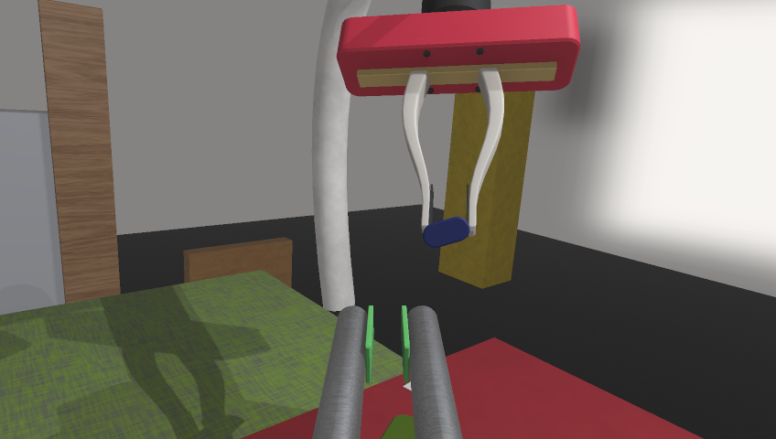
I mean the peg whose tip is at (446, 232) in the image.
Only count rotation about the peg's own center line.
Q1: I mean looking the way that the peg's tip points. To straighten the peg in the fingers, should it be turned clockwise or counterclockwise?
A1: counterclockwise
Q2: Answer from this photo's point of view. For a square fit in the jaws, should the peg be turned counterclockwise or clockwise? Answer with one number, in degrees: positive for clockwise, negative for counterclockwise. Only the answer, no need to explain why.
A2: 17
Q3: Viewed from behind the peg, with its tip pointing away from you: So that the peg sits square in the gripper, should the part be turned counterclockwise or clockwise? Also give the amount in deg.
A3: 17° counterclockwise
